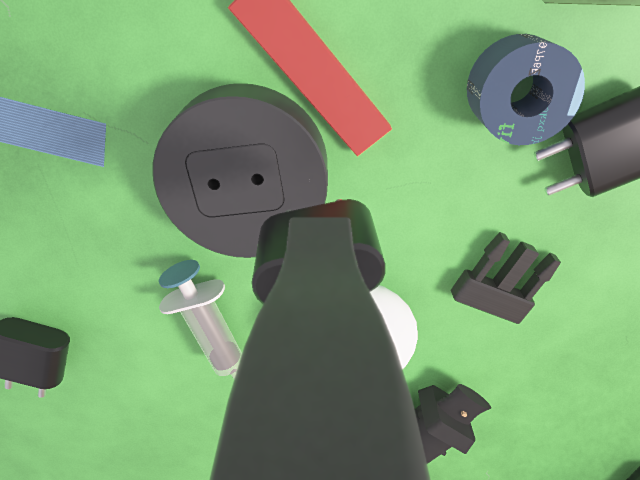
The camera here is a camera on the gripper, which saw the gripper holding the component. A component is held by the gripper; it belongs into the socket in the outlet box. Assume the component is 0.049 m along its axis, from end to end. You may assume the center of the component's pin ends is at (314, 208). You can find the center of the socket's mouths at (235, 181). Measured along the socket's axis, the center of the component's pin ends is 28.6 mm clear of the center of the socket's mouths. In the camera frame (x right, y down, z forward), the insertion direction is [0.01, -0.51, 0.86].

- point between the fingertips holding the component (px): (319, 259)
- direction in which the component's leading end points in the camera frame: [-0.03, -0.47, 0.88]
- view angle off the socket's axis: 26 degrees
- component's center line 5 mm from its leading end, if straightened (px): (314, 215)
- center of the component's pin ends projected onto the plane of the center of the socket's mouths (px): (316, 178)
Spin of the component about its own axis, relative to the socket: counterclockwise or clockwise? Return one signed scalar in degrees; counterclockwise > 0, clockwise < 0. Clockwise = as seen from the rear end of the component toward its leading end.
5
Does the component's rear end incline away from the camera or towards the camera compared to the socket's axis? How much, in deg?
3 degrees towards
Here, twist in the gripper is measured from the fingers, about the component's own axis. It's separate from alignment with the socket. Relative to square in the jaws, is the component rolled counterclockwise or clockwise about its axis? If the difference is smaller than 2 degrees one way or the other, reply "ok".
counterclockwise
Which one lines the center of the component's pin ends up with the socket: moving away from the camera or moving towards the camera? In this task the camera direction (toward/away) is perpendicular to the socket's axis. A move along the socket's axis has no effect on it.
away
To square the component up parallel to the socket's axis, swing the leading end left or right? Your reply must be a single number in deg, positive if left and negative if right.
-2
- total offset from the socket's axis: 34.5 mm
